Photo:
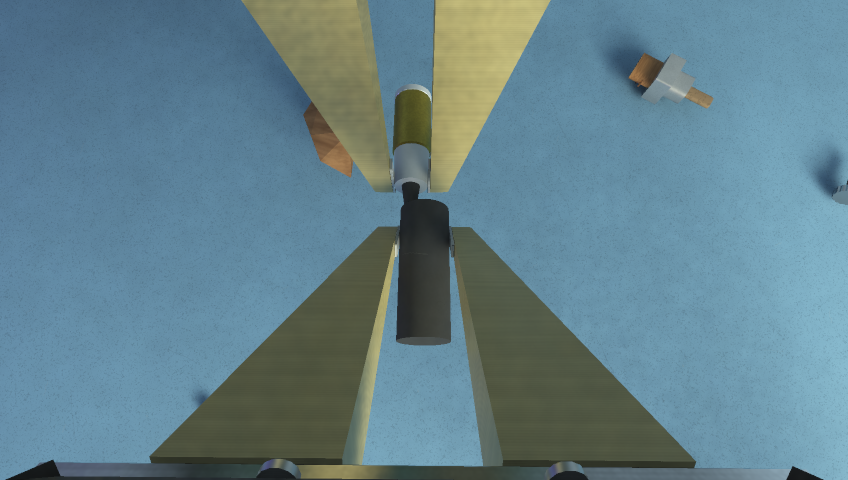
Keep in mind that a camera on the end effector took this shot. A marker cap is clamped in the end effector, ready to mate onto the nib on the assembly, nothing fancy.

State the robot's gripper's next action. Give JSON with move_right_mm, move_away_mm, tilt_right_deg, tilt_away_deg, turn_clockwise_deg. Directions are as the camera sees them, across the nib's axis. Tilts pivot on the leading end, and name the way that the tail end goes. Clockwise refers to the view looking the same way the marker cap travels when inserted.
{"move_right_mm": -5.8, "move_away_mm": -0.1, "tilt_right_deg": 0, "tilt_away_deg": 0, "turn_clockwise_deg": 0}
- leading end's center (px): (424, 210)
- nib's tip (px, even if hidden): (410, 209)
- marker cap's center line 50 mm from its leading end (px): (423, 335)
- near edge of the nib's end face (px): (410, 206)
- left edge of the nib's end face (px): (404, 209)
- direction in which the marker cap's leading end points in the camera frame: [0.01, -0.92, 0.39]
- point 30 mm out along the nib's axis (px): (408, 280)
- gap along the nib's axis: 0.1 mm
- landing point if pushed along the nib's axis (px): (424, 209)
